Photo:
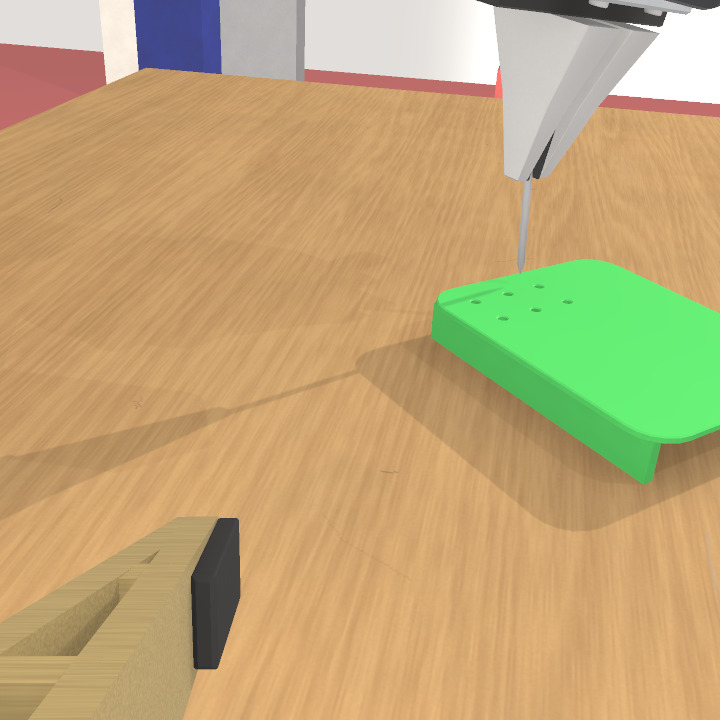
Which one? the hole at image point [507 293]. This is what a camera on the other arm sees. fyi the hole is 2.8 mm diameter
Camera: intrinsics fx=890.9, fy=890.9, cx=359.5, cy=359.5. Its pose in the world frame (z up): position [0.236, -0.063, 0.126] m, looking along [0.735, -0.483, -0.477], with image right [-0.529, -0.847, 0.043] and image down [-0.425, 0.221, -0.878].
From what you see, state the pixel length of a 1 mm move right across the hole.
3.2
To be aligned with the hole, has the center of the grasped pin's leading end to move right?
no
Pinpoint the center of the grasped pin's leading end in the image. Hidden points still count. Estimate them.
(519, 274)
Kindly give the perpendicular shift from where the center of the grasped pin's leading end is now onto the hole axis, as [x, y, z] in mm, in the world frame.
[-4.7, 8.5, 0.0]
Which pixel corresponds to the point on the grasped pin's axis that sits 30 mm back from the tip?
(527, 184)
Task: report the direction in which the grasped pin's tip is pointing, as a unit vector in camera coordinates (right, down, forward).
[0.02, 0.85, 0.53]
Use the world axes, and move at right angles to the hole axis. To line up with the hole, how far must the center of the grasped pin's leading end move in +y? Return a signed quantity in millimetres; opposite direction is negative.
8.5
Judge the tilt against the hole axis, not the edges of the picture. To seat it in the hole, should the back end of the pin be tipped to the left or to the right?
right
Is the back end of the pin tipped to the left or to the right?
left
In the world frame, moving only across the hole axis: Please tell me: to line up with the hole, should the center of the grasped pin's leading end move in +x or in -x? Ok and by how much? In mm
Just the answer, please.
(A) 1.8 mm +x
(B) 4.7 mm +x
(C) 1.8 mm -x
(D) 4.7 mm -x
D
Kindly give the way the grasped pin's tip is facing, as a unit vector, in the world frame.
[0.02, -0.08, -1.00]
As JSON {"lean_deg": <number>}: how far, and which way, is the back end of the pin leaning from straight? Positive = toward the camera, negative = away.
{"lean_deg": 4}
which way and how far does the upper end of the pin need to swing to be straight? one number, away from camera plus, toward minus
+4°
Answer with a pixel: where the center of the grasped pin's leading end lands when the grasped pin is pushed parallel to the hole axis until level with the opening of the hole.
(518, 283)
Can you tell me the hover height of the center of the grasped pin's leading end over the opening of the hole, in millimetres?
3.2 mm
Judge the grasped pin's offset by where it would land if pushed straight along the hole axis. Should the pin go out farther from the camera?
No
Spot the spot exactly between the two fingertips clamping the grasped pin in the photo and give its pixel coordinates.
(526, 177)
